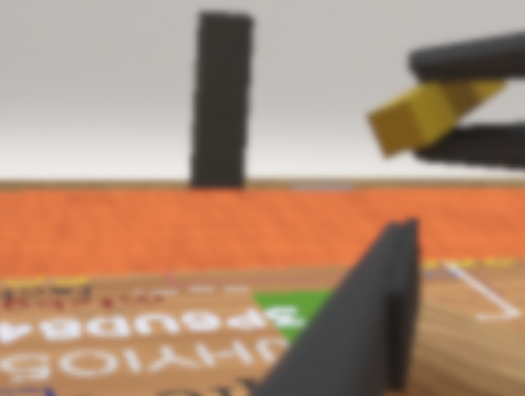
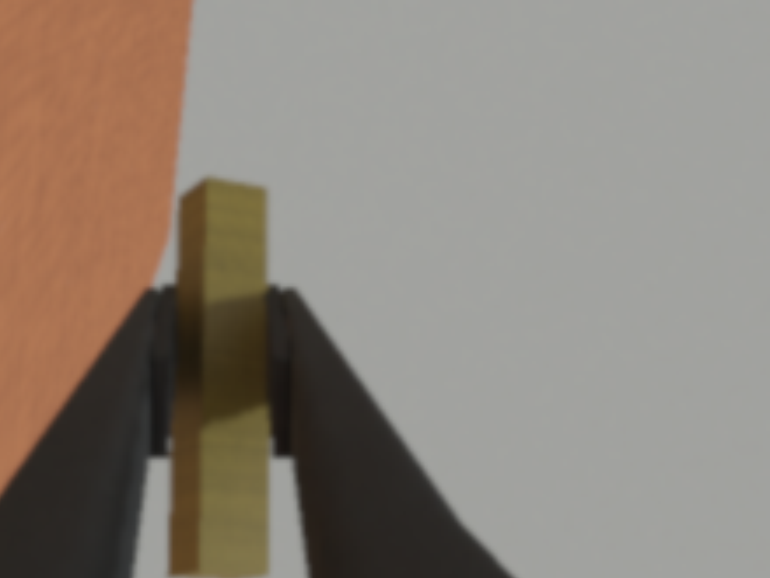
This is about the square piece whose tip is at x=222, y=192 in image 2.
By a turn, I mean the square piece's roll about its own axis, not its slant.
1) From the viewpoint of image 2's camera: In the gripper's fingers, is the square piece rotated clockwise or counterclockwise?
clockwise
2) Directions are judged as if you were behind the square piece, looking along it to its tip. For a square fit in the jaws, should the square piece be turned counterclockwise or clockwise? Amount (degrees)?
counterclockwise, 26°
